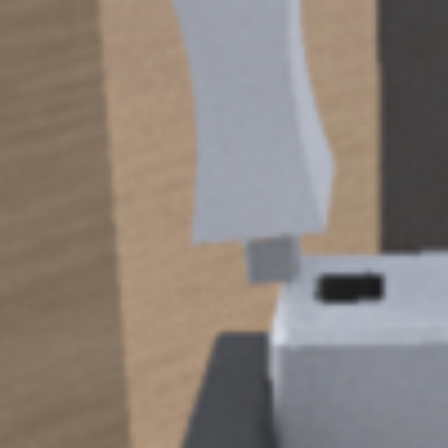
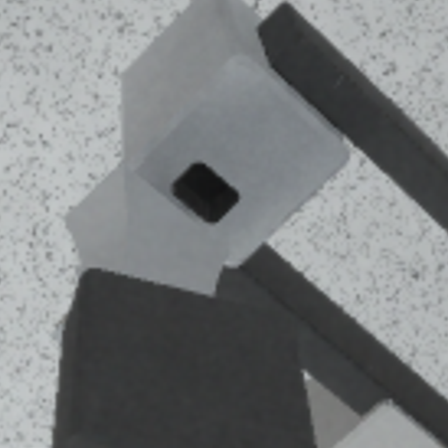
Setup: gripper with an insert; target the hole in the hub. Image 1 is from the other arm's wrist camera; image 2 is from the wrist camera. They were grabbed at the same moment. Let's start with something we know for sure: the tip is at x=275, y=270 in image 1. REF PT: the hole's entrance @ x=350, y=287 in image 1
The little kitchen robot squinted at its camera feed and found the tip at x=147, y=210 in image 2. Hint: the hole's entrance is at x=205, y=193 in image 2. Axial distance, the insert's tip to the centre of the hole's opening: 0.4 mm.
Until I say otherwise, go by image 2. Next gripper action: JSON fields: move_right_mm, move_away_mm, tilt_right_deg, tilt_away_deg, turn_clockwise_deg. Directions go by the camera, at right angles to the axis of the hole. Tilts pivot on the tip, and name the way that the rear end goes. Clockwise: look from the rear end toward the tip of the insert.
{"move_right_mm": 8.9, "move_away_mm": -1.5, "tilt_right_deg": 2, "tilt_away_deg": -5, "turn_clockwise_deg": 0}
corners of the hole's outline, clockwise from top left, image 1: x=321, y=274, x=382, y=273, x=381, y=301, x=316, y=302
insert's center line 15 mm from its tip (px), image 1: x=258, y=128
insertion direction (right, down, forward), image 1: [0.01, 0.97, 0.26]
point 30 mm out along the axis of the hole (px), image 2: x=221, y=290
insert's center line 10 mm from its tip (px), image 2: x=147, y=244
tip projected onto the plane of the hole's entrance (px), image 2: x=147, y=209
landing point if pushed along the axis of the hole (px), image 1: x=275, y=274
